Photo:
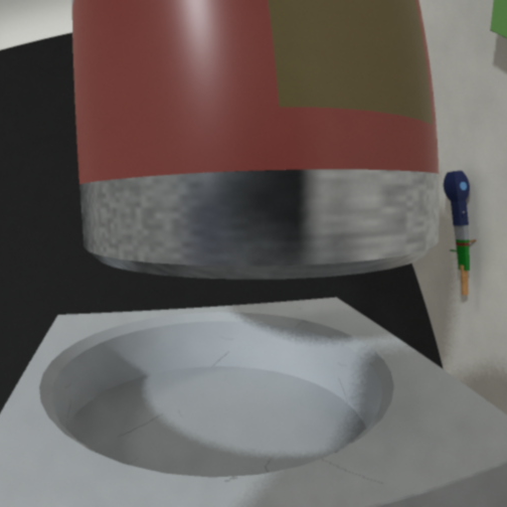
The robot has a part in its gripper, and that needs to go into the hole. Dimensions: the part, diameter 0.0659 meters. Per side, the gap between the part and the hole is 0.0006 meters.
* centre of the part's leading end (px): [261, 244]
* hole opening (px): [216, 365]
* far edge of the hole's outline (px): [223, 314]
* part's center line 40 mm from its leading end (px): [248, 37]
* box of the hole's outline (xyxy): [50, 314, 382, 467]
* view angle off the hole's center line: 65°
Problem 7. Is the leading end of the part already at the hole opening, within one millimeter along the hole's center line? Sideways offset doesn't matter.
no
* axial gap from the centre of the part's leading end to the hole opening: 24 mm
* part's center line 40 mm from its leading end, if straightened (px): [250, 36]
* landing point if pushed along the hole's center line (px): [259, 363]
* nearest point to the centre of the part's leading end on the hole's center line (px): [215, 246]
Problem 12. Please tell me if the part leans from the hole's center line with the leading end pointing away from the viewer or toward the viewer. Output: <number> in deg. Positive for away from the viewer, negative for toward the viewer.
-1
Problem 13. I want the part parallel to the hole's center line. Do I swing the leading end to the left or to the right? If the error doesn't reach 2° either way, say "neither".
neither
